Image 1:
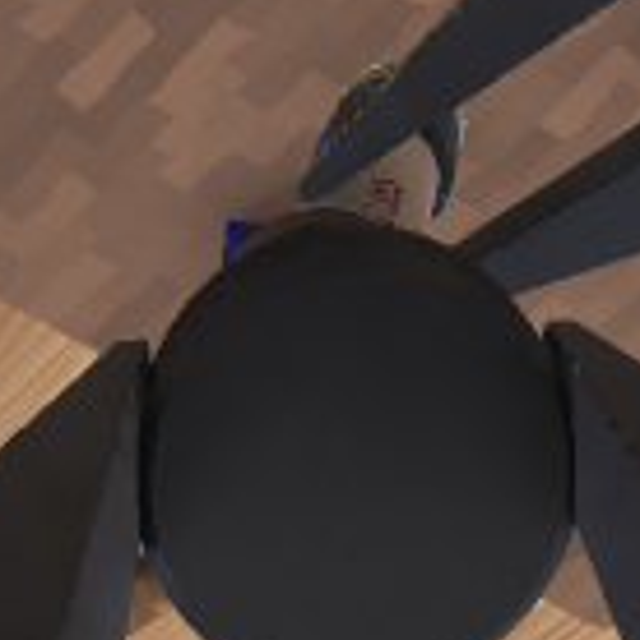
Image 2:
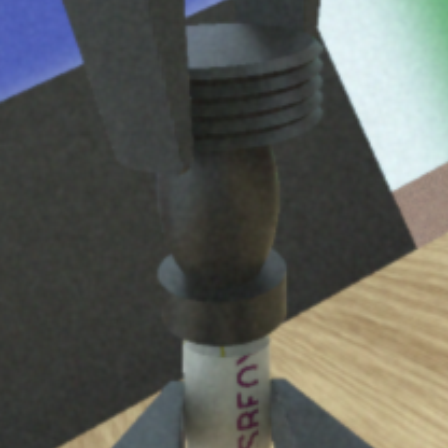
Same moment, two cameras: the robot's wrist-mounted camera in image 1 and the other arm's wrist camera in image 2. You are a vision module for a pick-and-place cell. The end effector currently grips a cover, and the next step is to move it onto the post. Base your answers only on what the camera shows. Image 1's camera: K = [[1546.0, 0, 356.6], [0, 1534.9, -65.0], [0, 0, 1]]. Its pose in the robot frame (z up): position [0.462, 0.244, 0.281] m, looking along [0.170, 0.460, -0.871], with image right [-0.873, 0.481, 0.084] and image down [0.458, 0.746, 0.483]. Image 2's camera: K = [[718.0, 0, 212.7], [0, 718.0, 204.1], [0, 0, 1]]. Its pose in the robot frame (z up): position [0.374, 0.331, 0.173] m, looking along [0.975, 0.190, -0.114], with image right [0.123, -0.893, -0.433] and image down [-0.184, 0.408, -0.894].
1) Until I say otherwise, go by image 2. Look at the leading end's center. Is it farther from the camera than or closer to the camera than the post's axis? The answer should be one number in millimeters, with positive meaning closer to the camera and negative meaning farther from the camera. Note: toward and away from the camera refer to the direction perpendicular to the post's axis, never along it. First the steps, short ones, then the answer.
Image 2: leading end at (224, 310), post at (226, 330)
Image 1: leading end at (320, 311), post at (338, 289)
Let g be the gap along the axis, d the offset away from image 2's camera, and s the offset to the right in image 2
s ≈ -0.4 mm
In image 2 it looks 4.3 mm out along the axis: 0.93 g + 0.36 d = 4.3
In image 1 it looks 3.4 mm out along the axis: 0.37 g + 0.76 d - 0.54 s = 3.4
Solving: g = 3.7 mm, d = 2.4 mm
Answer: -2.4
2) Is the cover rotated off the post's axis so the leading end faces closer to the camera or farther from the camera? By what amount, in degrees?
Farther, 13°
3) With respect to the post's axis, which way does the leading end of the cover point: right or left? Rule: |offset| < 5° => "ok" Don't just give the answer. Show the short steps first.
Leading end at (224, 310)
50 mm back along its center line: (211, 83)
If it were straight, that would be at (219, 75)
The difference has a component of 7.5 px left
At about 5.13 px/mm, that's 7.5 / 5.13 = 1.5 mm
Its rear end leans asin(1.5 / 50) = 2° that way, so its leading end points right
Answer: ok
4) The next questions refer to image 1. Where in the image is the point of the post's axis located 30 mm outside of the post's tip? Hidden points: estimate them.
(303, 385)
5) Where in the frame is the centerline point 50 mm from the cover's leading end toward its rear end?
(354, 449)
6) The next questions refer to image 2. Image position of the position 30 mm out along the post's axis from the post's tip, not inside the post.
(223, 192)
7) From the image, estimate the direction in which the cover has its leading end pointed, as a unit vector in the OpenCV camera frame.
[0.05, 0.91, 0.41]
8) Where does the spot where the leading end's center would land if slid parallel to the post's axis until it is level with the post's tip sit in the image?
(224, 326)
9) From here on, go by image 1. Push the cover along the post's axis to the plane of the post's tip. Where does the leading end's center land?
(324, 301)
